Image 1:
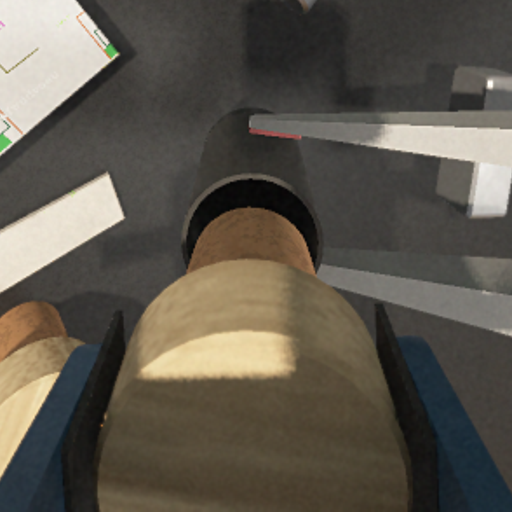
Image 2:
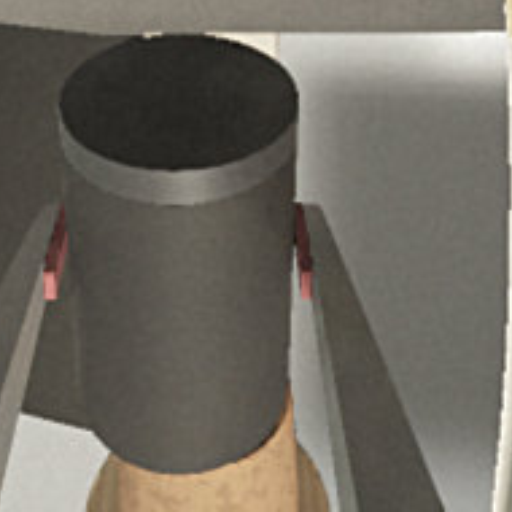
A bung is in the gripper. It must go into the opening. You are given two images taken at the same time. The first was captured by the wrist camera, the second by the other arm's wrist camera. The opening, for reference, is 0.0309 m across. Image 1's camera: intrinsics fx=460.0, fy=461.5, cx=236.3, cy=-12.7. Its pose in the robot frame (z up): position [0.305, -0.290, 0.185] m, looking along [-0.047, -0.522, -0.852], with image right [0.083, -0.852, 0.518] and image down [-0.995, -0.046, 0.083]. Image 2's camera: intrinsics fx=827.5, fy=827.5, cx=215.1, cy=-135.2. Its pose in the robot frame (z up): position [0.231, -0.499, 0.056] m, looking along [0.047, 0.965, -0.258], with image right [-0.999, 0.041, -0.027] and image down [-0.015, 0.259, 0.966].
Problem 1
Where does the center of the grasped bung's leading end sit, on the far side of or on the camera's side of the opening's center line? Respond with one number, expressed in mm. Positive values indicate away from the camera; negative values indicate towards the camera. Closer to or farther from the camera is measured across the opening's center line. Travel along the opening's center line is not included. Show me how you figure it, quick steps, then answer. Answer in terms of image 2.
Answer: Image 2: tip at (206,383), opening at (183,369)
Image 1: tip at (251,265), opening at (252,243)
Let g be the gap along the axis, d the offset away from image 2's camera, and s the offset to the right in image 2
s ≈ 3.5 mm
In image 2 it looks 2.0 mm out along the axis: 0.65 g - 0.76 d + 0.01 s = 2.0
In image 1 it looks -0.2 mm across the axis (right is positive): -0.99 d - 0.17 s = -0.2
Solving: g = 2.6 mm, d = -0.4 mm
Final answer: -0.4

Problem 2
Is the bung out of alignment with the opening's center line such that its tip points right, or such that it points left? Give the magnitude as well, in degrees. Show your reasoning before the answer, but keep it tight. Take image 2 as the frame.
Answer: Tip at (206,383)
20 mm back along its center line: (207,474)
If it were straight, that would be at (206,474)
The difference has a component of 0.8 px right
At about 6.0 px/mm, that's 0.8 / 6.0 = 0.1 mm
Its back end leans asin(0.1 / 20) = 0° that way
Final answer: 0 degrees
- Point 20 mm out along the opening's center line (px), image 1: (252,306)
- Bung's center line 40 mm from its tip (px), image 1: (251,448)
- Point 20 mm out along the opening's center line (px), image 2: (185,461)
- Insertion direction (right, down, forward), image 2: [0.00, -0.95, -0.31]
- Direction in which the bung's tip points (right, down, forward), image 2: [-0.01, -0.95, -0.31]
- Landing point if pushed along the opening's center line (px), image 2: (205,370)
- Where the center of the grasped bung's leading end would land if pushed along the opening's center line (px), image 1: (251,258)
